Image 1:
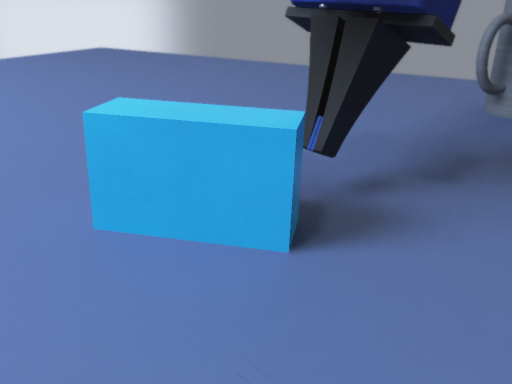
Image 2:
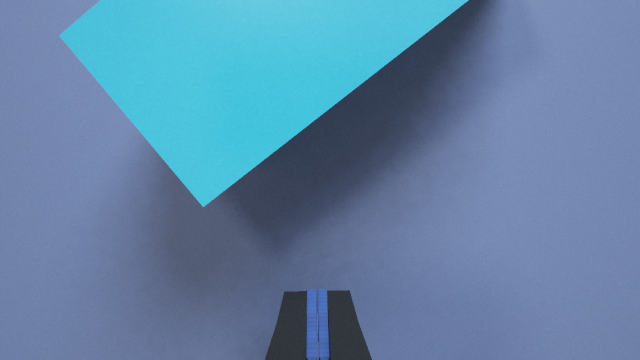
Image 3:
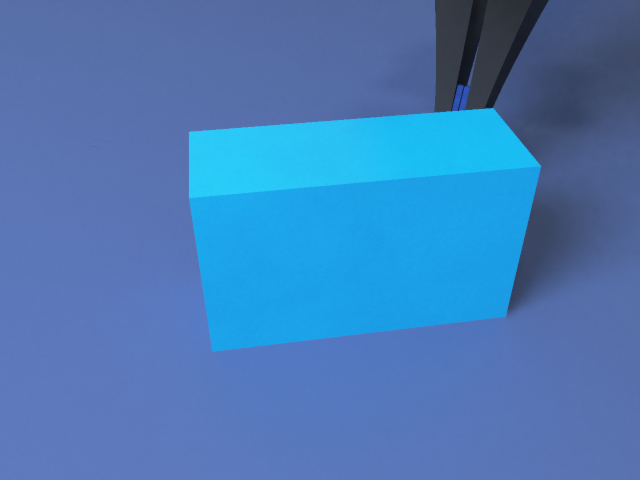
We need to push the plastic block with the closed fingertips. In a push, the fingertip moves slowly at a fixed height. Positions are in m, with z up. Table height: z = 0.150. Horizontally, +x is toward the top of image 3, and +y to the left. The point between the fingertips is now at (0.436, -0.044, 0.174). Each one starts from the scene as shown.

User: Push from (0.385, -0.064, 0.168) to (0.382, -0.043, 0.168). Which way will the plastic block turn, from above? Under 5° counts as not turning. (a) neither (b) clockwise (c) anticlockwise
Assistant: a

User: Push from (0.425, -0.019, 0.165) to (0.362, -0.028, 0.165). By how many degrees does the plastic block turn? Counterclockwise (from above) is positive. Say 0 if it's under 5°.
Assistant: -43

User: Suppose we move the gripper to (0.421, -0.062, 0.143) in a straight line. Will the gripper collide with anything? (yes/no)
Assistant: yes

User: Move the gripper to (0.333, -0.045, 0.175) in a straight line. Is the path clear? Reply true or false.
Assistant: false

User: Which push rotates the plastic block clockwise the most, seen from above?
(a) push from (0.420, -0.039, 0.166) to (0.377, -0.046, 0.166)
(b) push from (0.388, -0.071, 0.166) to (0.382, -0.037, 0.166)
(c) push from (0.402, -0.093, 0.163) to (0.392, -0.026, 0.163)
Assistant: (a)
